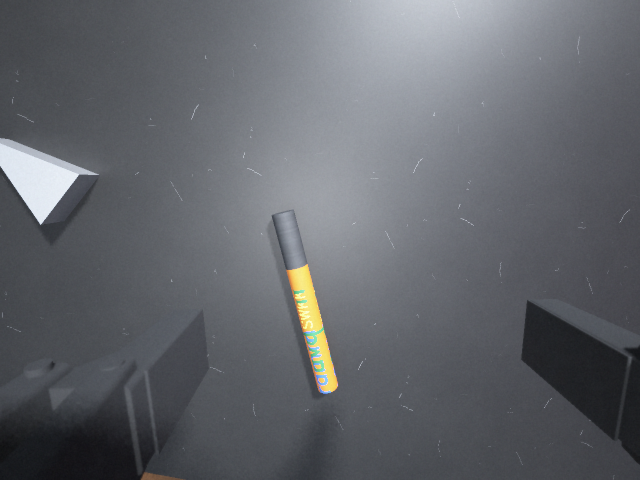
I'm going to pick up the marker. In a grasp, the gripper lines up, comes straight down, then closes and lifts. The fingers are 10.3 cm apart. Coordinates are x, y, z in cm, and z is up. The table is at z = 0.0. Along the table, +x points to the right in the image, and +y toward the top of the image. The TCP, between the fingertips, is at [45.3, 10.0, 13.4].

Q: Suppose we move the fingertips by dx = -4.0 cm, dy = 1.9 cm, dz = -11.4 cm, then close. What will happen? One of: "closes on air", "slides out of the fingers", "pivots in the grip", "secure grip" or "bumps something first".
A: closes on air

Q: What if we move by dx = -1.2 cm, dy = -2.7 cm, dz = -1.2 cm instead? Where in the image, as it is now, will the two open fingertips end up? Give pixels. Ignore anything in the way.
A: [191, 389] and [463, 381]

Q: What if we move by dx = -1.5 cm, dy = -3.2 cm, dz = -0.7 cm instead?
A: [178, 411] and [460, 402]

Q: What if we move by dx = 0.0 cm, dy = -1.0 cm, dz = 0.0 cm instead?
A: [208, 366] and [520, 357]

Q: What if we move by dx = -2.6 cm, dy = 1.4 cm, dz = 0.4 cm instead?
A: [112, 303] and [454, 293]

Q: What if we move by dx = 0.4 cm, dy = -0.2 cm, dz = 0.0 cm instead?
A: [218, 343] and [535, 334]
